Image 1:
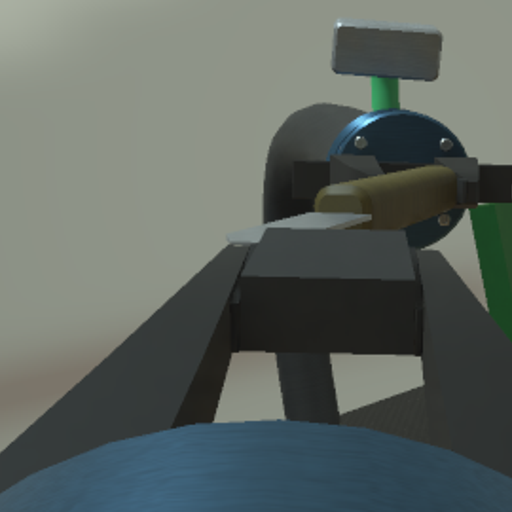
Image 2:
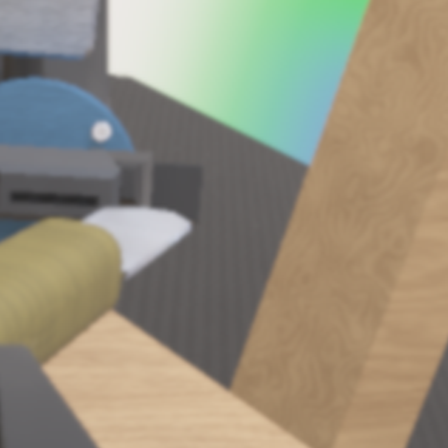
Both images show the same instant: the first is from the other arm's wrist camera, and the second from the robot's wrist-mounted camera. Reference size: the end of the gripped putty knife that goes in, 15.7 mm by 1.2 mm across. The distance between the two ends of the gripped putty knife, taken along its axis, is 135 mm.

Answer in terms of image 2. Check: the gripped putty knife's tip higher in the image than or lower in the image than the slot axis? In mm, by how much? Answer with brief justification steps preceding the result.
Tip at (157, 212), slot at (54, 199)
Gap along the axis ≈ 12.0 mm
Pushed straight in, it lands at (149, 203)
Its miss has a component of 3.5 px down in the image
Scale that way ≈ 5.28 px/mm
Offset = 3.5 / 5.28 = 0.7 mm
Answer: Lower, 0.7 mm
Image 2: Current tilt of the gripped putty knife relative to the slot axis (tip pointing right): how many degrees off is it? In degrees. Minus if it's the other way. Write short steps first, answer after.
Tip at (157, 212)
50 mm back along its center line: (76, 265)
If it were straight, that would be at (195, 260)
The difference has a component of 117.1 px left
At about 6.83 px/mm, that's 117.1 / 6.83 = 17.1 mm
Its rear end leans asin(17.1 / 50) = 20° that way, so its tip points right
Answer: 20
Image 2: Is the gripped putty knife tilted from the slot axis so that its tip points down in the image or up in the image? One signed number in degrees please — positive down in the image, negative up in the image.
-2
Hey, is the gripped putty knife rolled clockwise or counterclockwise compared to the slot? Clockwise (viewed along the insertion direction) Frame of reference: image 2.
Clockwise
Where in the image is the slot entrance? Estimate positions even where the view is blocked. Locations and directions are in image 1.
(335, 260)
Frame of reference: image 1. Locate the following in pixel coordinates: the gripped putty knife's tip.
(243, 243)
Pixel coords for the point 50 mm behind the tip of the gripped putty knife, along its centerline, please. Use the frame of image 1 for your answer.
(339, 216)
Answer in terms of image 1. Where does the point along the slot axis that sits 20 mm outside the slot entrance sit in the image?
(338, 239)
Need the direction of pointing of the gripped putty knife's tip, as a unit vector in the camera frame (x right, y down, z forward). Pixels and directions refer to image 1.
[-0.33, 0.04, -0.94]
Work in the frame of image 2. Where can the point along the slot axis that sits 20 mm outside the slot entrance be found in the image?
(59, 214)
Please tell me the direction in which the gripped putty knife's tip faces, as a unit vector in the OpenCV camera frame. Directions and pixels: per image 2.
[0.38, -0.15, 0.91]
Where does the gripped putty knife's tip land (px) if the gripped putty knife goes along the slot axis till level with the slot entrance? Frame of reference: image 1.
(235, 256)
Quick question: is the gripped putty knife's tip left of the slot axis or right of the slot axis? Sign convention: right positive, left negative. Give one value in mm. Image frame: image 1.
-17.8
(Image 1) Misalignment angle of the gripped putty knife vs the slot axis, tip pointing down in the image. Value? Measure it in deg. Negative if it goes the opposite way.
-3
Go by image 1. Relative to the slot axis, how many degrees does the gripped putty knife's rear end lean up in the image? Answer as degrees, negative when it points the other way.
-3
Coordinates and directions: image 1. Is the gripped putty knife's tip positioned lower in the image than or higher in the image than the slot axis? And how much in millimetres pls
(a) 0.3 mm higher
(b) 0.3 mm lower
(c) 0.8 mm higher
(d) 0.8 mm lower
c
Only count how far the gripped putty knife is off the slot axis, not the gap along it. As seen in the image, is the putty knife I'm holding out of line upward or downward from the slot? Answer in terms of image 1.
upward
